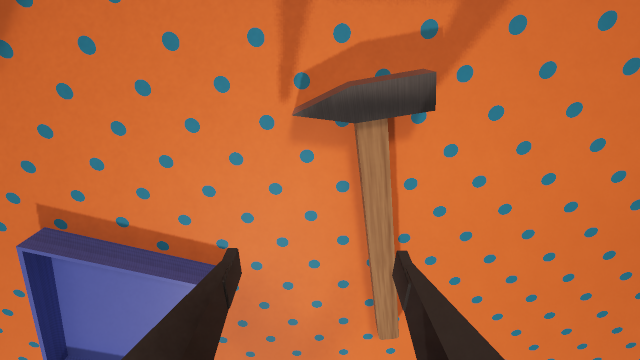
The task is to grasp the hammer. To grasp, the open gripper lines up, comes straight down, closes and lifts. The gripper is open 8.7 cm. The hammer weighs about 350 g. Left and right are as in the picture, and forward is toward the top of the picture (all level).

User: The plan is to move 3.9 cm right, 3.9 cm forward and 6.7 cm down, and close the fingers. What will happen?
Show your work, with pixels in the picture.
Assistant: Open fingertips: [311, 153] and [432, 155]
Their height above the table: 1.4 cm
Way in: clear.
The fingers overlap it by 0.4 cm from their tips.
Width at the pads: 2.3 cm
Once gripped, the pads press on it head-on.
Weight: about 350 g
Center of mass: [374, 125], 2.1 cm horizontally from the middle of where it's gripped
The pads can hold that.
Answer: It's held firmly, and lifts cleanly.

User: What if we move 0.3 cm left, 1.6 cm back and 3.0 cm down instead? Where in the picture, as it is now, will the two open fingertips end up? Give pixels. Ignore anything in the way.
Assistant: [250, 248] and [376, 250]

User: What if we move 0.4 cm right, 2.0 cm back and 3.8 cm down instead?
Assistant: [263, 245] and [383, 246]
